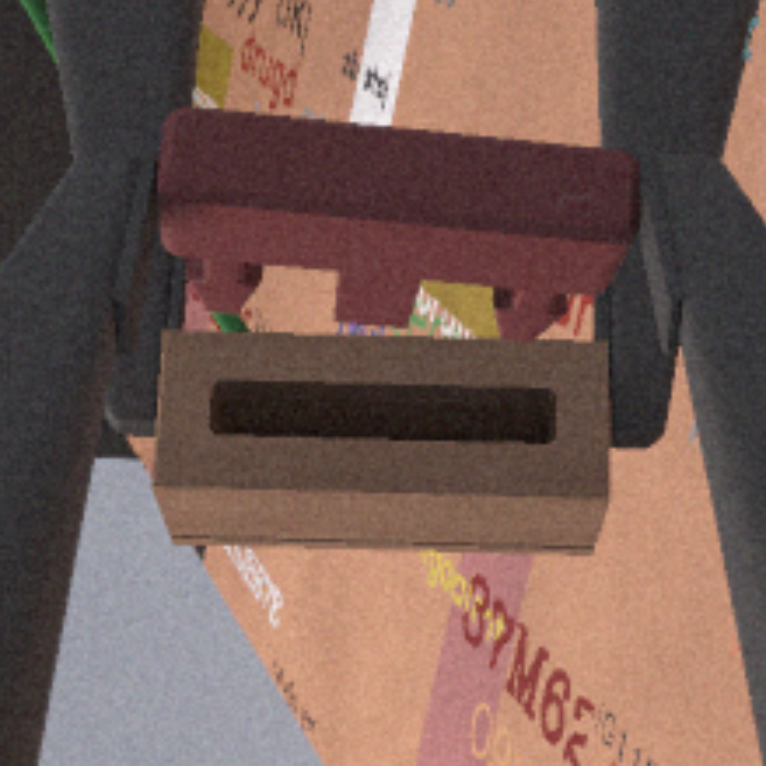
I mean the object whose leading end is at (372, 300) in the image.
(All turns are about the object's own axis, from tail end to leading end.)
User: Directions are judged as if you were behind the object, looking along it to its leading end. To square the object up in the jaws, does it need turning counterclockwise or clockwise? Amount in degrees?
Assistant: counterclockwise, 4°
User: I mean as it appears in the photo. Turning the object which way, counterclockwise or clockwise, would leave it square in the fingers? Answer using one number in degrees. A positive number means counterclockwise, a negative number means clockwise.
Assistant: 4
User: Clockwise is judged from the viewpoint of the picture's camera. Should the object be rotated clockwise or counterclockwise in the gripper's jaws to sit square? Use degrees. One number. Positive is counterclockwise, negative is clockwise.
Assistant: 4
